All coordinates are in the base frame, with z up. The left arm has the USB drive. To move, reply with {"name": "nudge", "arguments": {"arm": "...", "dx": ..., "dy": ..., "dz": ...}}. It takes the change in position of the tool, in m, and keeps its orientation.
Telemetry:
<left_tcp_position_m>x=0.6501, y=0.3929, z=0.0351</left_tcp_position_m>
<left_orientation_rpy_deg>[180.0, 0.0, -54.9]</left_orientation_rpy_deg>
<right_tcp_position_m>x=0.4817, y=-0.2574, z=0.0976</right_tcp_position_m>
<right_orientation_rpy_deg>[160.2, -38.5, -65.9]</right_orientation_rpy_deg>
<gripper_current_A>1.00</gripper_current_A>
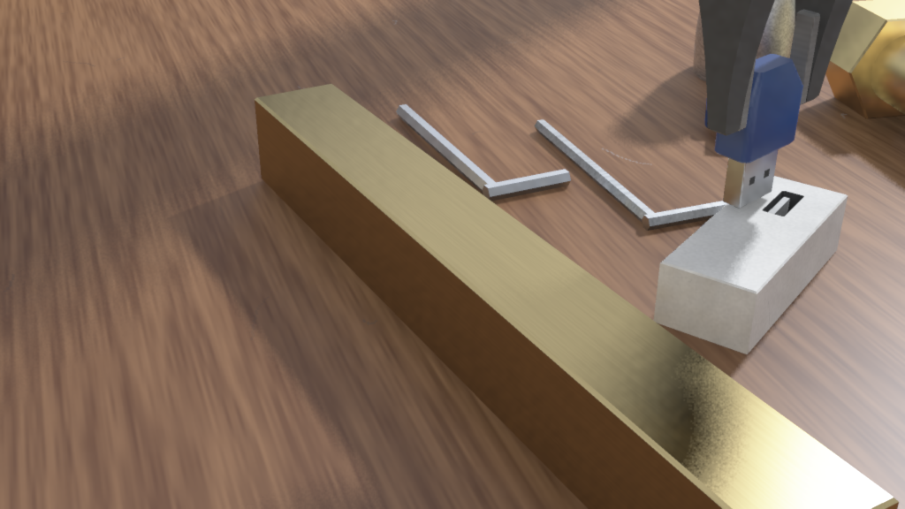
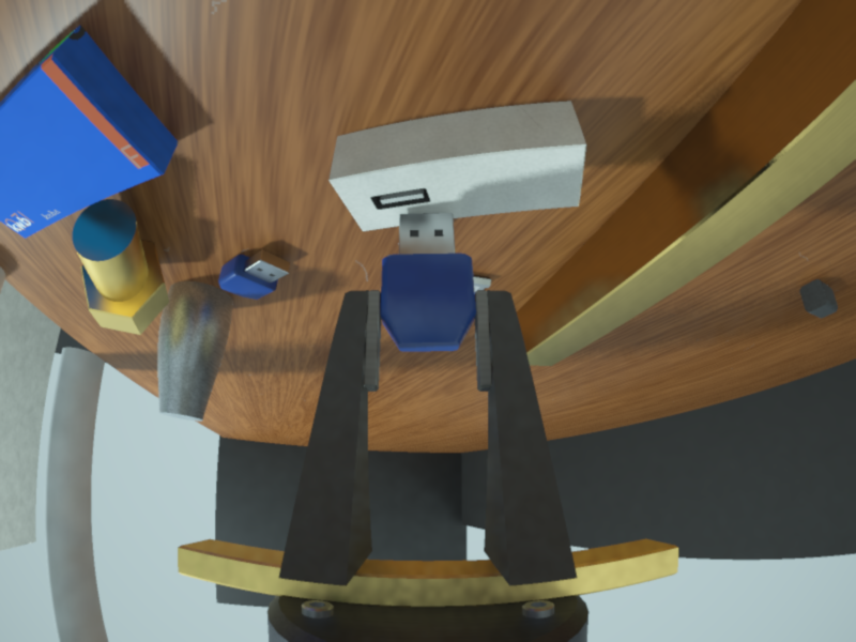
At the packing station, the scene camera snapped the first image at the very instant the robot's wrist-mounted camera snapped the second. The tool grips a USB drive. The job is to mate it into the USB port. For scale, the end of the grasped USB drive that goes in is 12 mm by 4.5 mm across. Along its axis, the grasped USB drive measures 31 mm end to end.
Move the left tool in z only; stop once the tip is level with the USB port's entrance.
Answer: {"name": "nudge", "arguments": {"arm": "left", "dx": 0.0000, "dy": 0.0000, "dz": -0.0012}}
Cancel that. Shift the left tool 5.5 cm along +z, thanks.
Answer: {"name": "nudge", "arguments": {"arm": "left", "dx": 0.0000, "dy": 0.0000, "dz": 0.0550}}
